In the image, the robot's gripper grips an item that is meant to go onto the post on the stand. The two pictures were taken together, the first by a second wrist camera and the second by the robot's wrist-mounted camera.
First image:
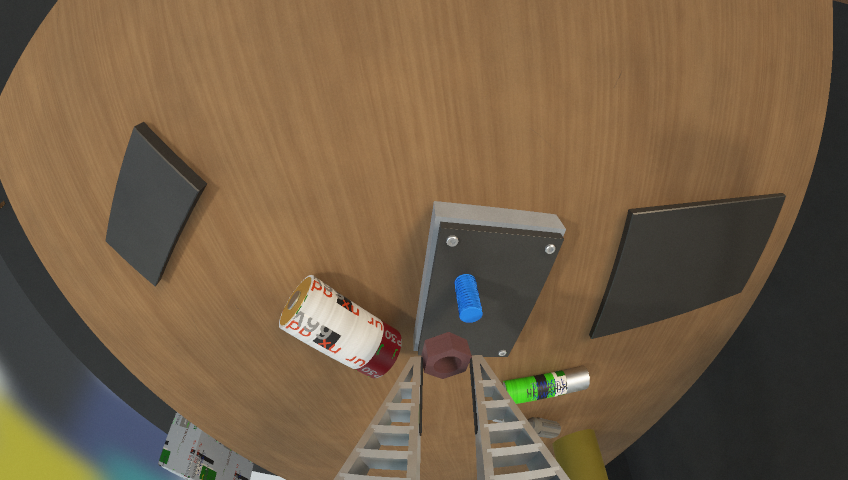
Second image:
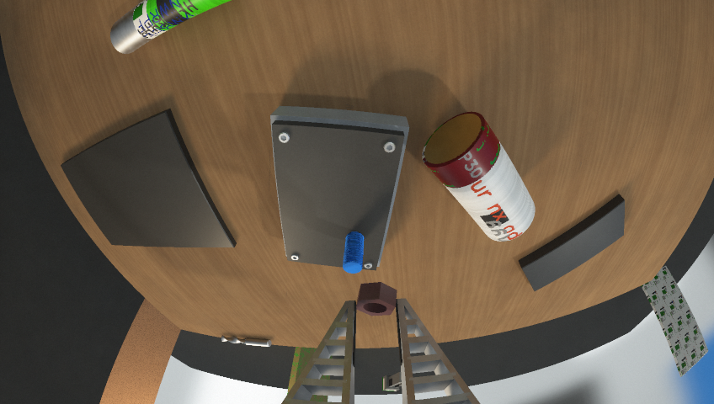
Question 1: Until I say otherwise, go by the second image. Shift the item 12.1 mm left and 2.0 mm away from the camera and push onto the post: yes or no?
No. Tilt the item's rear end 6 deg right and 4 deg towards the camera, pivoting on its leading end. Then make that move, and guide it straight on.
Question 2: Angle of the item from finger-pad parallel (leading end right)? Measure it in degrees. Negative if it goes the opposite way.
8
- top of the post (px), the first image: [471, 315]
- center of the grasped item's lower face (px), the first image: [443, 347]
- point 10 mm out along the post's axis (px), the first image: [474, 334]
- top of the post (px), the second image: [352, 268]
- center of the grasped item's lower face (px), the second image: [377, 291]
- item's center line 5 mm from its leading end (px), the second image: [375, 301]
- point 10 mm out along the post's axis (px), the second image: [350, 284]
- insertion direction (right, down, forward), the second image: [0.05, -0.61, 0.79]
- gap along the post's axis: 14.3 mm
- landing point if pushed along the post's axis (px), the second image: [377, 266]
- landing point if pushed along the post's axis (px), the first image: [441, 319]
